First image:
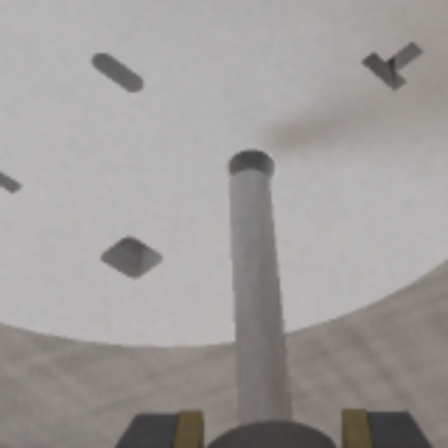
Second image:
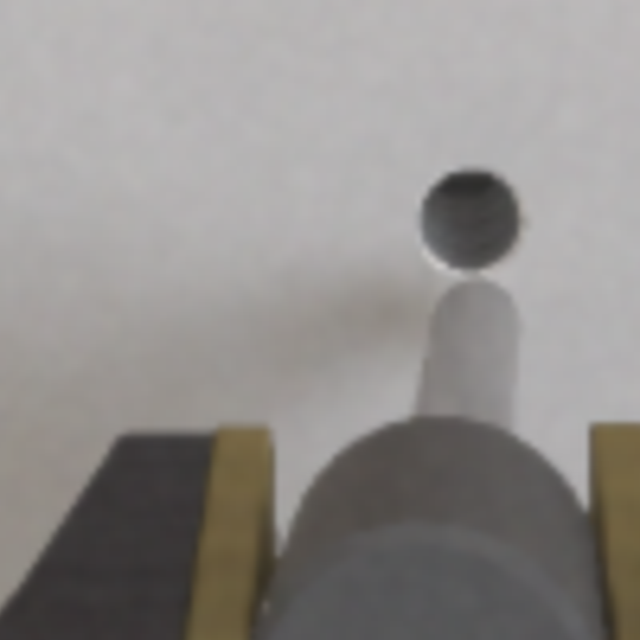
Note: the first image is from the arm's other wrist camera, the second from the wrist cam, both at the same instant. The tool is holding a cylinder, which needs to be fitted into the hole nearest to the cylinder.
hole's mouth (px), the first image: (252, 169)
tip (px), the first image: (249, 184)
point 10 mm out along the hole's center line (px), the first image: (251, 229)
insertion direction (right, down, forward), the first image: [-0.01, -0.64, 0.77]
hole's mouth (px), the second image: (469, 222)
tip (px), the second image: (476, 323)
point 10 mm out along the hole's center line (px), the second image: (474, 265)
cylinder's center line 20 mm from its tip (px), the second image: (458, 450)
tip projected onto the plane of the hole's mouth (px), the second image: (473, 290)
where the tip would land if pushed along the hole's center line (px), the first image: (250, 145)
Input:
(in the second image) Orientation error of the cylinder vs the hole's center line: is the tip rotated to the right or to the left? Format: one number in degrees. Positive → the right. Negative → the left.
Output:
4
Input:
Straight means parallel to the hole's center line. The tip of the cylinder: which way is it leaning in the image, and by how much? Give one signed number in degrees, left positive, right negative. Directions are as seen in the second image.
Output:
-4°
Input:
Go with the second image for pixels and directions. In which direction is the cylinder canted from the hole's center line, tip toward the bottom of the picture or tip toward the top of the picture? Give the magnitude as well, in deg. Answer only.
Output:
0 degrees
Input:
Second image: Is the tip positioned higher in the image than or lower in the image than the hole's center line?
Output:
lower
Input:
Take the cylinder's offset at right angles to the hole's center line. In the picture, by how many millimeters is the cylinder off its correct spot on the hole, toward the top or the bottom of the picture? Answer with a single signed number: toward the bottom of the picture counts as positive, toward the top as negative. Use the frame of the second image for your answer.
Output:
+3.9 mm
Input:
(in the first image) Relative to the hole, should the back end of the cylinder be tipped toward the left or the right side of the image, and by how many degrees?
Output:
Toward the left side, 4 degrees
